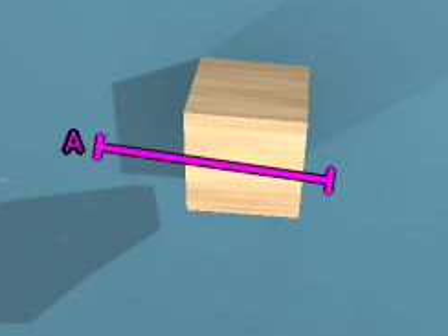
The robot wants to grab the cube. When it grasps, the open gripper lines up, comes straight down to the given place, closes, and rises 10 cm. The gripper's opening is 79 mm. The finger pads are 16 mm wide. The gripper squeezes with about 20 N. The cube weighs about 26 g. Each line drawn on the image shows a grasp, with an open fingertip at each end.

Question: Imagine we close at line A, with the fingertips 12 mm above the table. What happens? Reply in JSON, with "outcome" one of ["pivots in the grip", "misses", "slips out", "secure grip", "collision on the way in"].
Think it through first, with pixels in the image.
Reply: Open fingertips: (98, 146) and (329, 180)
Way in: clear.
The fingers overlap it by 24 mm from their tips.
Width at the pads: 35 mm
Once gripped, the pads press on it head-on.
Weight: about 26 g
Center of mass: (249, 136), 15 mm horizontally from the middle of where it's gripped
The pads can hold that.
Answer: {"outcome": "secure grip"}
